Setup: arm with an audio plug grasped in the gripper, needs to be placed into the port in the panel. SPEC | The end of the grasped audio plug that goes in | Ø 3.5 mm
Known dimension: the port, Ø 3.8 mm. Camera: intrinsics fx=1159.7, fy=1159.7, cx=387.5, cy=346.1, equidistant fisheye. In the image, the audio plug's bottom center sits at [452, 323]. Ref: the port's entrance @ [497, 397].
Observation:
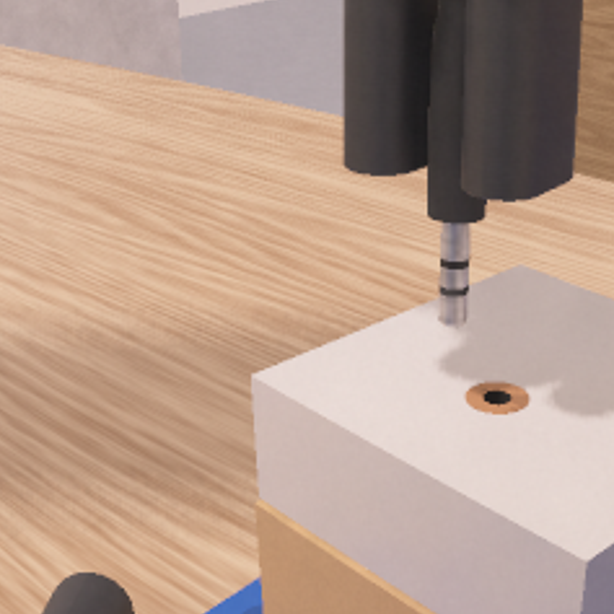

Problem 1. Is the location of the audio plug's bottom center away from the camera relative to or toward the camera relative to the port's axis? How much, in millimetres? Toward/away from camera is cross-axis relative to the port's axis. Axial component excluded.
Toward, 0.6 mm
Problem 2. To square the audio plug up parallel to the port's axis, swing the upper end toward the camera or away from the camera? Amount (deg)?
Toward, 3°
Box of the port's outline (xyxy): [482, 390, 512, 405]
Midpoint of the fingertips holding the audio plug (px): [457, 171]
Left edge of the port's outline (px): [482, 397]
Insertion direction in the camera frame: [0.00, 0.89, 0.45]
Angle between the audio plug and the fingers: 0°
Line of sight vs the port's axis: 61°
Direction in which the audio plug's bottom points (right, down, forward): [-0.01, 0.91, 0.41]
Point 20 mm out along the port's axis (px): [504, 251]
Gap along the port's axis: 10.5 mm
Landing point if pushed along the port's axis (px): [450, 398]
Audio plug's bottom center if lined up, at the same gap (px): [500, 323]
